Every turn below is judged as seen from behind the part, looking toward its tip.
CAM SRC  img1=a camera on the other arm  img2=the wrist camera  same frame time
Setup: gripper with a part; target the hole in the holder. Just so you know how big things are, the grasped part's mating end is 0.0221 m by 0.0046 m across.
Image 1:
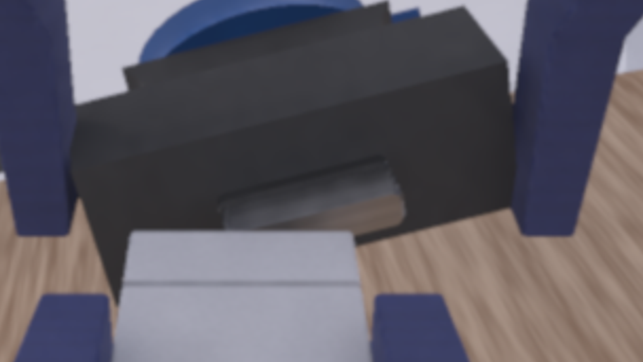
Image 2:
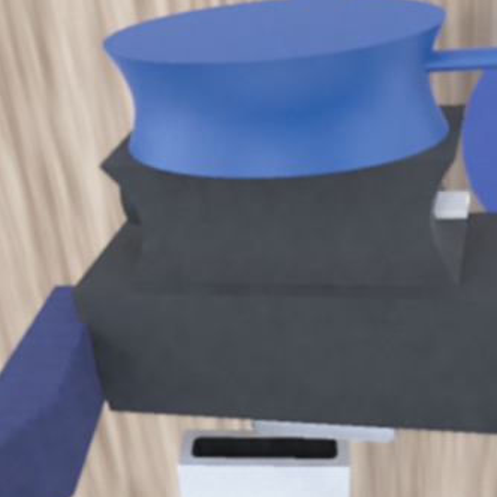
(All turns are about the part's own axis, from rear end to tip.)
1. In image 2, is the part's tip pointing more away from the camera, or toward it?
Away
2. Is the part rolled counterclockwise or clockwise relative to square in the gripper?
Clockwise
